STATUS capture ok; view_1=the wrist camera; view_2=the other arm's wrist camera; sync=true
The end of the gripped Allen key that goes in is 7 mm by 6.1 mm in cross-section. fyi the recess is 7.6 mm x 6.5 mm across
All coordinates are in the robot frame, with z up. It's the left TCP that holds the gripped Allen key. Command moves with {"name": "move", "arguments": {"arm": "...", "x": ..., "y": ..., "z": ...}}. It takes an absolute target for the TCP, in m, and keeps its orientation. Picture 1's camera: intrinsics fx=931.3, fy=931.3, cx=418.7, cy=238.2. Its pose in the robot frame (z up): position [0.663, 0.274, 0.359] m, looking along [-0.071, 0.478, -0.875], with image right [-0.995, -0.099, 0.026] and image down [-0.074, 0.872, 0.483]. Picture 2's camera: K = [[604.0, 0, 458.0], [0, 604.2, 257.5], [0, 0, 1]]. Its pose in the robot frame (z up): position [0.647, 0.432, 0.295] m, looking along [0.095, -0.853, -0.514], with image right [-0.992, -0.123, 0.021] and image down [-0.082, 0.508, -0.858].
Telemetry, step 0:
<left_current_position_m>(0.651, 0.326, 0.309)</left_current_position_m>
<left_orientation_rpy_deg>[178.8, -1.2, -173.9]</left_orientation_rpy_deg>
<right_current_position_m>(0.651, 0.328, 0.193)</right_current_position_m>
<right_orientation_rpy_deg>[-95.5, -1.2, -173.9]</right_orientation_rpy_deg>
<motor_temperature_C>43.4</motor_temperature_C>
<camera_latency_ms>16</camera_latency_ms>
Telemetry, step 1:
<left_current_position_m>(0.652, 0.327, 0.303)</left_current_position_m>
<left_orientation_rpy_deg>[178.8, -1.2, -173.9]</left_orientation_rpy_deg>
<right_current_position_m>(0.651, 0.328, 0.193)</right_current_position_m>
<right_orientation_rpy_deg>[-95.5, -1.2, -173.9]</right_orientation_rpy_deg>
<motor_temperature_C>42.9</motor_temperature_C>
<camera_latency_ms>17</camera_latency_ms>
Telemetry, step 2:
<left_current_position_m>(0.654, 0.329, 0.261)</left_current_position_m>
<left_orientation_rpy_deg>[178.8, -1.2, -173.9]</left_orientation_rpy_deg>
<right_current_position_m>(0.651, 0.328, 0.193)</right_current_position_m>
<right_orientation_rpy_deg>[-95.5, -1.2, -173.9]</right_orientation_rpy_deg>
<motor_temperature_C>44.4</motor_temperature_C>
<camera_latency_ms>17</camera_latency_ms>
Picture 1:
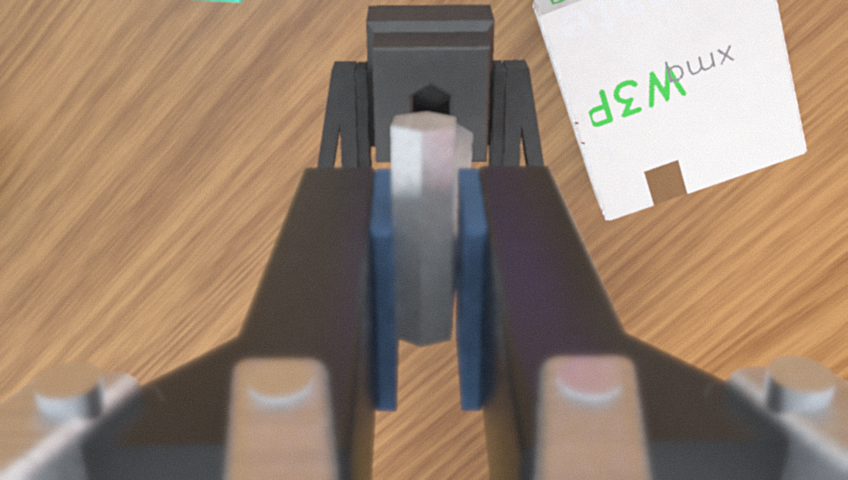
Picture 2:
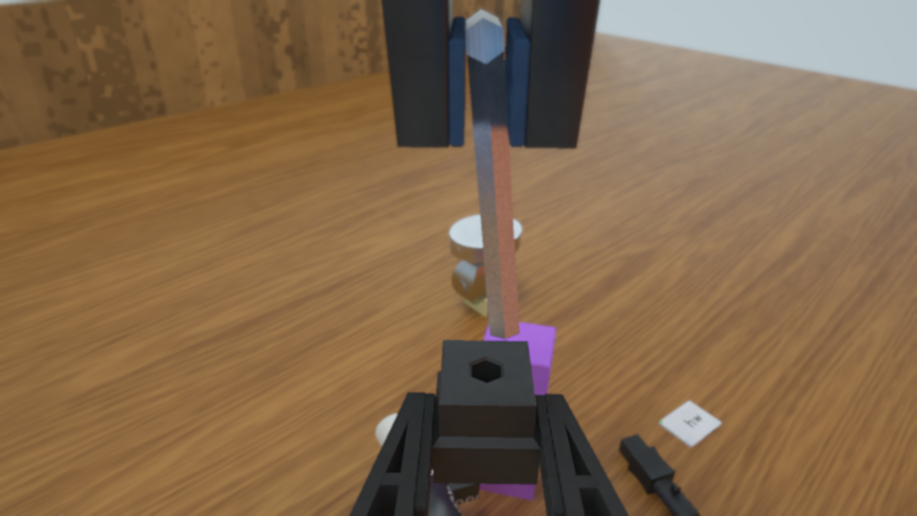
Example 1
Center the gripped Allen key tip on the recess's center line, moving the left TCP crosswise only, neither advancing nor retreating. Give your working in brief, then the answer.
Now at (0.654, 0.329, 0.261)
Move by (0.004, -0.001, 0.000)
x: 0.654 + 0.004 = 0.658
y: 0.329 - 0.001 = 0.328
z: 0.261 + 0.000 = 0.261
So: {"name": "move", "arguments": {"arm": "left", "x": 0.658, "y": 0.328, "z": 0.261}}
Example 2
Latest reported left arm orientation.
[178.8, -1.2, -173.9]
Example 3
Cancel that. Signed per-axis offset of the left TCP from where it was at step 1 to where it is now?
(0.002, 0.002, -0.042)
